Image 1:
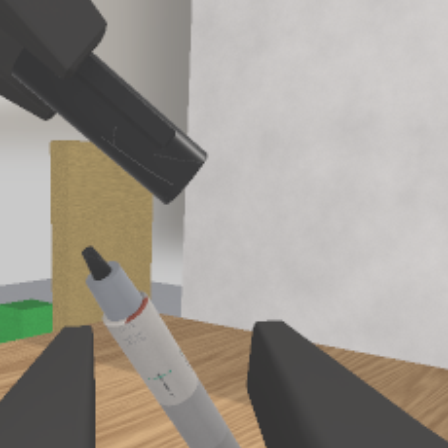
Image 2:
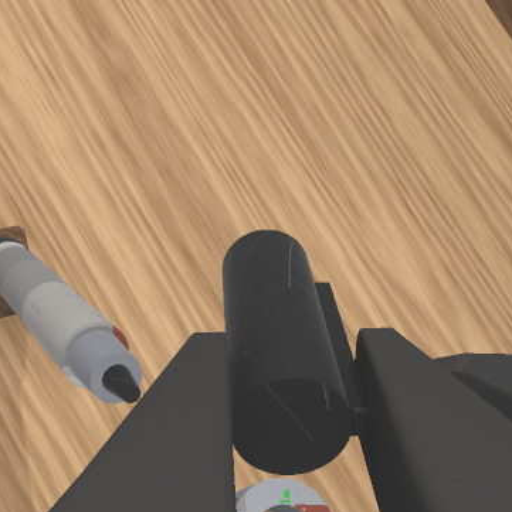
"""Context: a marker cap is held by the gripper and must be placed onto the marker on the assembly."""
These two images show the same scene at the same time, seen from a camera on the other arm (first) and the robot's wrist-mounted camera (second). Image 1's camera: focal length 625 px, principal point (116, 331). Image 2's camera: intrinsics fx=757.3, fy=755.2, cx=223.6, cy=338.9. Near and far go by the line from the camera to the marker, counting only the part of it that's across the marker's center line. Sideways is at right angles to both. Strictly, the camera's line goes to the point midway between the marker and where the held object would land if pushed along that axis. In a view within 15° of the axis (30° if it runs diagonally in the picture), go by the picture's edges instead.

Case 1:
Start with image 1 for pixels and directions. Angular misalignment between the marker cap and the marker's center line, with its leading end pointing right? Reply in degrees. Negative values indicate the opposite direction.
20
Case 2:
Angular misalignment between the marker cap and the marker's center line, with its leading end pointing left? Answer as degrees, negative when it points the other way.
-20
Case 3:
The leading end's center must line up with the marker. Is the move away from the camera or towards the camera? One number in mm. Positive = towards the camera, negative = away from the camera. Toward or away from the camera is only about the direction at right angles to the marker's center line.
-13
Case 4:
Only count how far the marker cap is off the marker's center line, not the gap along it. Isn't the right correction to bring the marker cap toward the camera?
No
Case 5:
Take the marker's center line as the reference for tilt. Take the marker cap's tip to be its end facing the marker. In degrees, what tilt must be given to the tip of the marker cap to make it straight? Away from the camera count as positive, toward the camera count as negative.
+19°
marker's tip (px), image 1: (87, 250)
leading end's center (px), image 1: (186, 180)
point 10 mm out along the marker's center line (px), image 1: (68, 221)
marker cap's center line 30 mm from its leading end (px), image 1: (92, 98)
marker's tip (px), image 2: (131, 394)
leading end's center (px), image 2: (265, 268)
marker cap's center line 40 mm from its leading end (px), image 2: (285, 393)
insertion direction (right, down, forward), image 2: [-0.45, -0.31, 0.84]
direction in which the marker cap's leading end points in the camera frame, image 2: [-0.02, -0.52, 0.86]
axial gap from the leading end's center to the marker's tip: 8 mm
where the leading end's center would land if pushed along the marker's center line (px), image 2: (244, 259)
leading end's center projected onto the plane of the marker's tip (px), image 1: (200, 206)
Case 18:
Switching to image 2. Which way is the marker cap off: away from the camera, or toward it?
away
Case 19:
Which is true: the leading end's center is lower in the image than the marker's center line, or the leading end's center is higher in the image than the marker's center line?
higher
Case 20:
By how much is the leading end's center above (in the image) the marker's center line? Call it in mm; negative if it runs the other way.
34
